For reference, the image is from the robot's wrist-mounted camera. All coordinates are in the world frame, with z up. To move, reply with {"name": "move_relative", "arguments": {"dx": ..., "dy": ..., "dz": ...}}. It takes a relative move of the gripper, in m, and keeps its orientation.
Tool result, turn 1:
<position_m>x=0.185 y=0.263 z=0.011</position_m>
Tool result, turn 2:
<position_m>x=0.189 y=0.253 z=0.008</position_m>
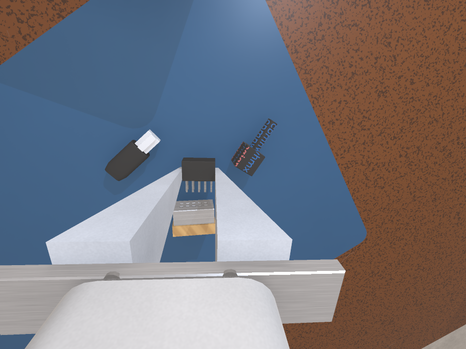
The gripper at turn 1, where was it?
x=0.185 y=0.263 z=0.011
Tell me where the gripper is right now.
x=0.189 y=0.253 z=0.008
